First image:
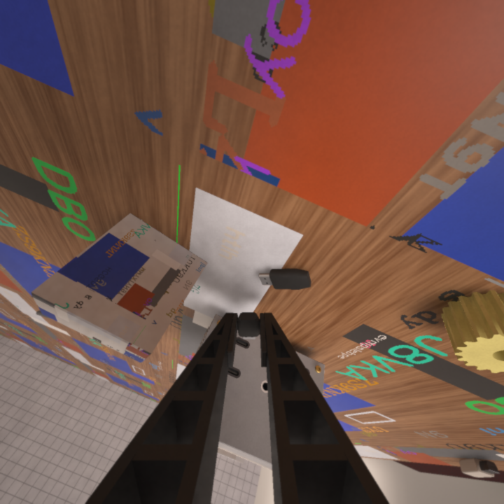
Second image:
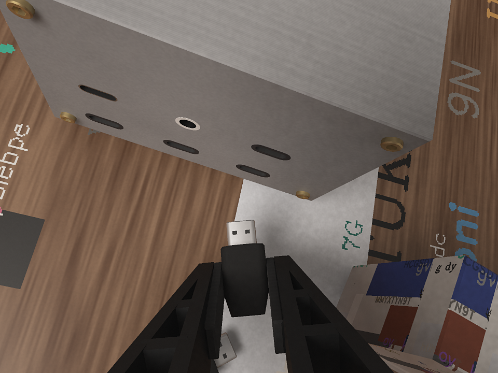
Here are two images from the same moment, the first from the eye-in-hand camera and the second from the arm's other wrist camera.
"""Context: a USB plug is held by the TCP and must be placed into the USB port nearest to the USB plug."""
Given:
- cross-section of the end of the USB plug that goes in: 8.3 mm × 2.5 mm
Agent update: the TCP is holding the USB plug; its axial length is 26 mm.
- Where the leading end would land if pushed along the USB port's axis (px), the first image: (241, 345)
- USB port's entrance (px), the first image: (242, 342)
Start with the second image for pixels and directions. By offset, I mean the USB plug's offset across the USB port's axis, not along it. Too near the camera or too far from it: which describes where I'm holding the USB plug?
Too near the camera.
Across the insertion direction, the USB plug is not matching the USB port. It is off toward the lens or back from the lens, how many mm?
Toward the lens, 1.8 mm.
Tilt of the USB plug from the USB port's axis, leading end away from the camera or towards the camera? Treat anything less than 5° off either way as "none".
none
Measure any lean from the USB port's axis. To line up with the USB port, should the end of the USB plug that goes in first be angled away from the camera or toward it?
away
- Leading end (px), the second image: (240, 221)
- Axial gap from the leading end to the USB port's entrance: 16.6 mm
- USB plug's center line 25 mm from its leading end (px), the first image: (248, 317)
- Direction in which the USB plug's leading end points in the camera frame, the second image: [-0.09, -0.97, 0.23]
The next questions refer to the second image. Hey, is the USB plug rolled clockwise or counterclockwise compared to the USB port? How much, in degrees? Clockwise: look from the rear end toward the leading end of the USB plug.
Counterclockwise, 16.8°
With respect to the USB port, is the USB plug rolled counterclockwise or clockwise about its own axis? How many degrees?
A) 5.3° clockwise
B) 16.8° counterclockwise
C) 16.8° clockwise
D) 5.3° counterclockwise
B
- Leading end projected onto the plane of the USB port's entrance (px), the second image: (254, 169)
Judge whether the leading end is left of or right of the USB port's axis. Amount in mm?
Right, 0.2 mm
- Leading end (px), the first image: (249, 337)
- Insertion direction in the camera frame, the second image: [0.25, -0.92, 0.29]
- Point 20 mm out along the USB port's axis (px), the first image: (251, 332)
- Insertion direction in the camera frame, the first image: [-0.33, 0.61, 0.72]
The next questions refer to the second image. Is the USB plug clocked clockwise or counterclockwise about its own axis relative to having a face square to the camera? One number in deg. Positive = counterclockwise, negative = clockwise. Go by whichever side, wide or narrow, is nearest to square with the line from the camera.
2.8
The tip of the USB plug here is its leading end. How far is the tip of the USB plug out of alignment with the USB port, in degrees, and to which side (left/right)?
19.6 degrees, left
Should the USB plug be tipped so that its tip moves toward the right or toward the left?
Its tip should move toward the right.
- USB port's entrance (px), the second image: (253, 170)
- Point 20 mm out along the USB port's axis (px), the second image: (236, 233)
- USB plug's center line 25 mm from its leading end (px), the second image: (247, 310)
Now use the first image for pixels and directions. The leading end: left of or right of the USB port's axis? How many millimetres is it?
Left, 0.5 mm
